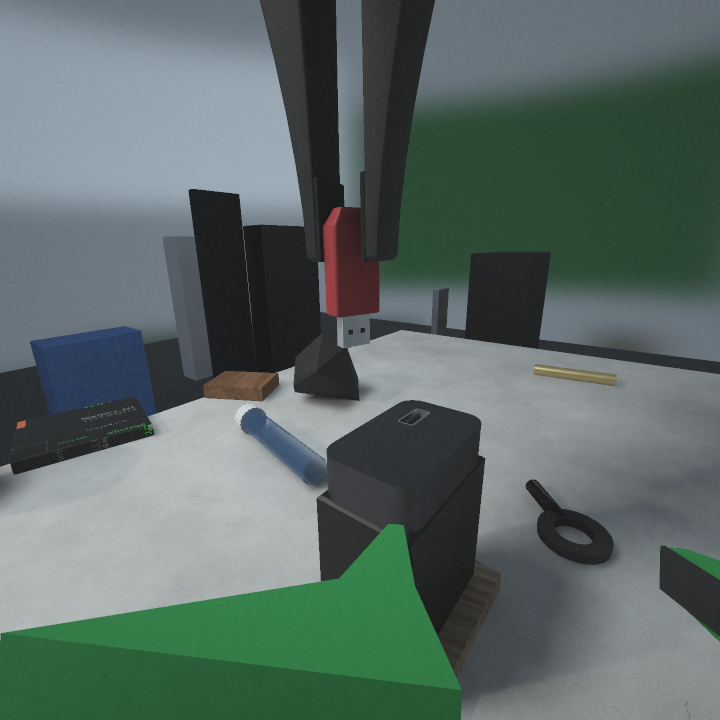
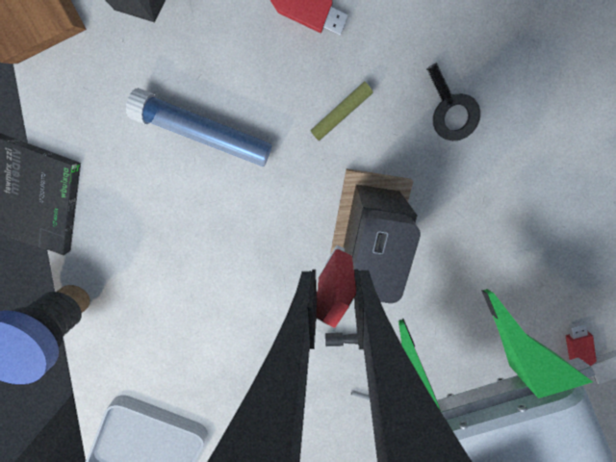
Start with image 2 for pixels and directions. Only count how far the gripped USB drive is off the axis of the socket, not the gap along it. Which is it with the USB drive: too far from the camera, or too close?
Too close to the camera, 8.6 mm.
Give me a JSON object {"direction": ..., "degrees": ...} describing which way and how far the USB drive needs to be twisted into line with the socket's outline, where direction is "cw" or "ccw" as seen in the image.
{"direction": "ccw", "degrees": 19}
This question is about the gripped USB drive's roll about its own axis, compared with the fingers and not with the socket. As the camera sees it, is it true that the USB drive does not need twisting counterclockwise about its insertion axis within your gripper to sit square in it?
No
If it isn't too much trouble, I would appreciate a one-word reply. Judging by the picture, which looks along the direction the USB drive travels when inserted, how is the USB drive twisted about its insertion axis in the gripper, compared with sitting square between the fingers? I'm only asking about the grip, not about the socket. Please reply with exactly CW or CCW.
CW
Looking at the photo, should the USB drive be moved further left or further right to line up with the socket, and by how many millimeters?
Further right, 25.0 mm
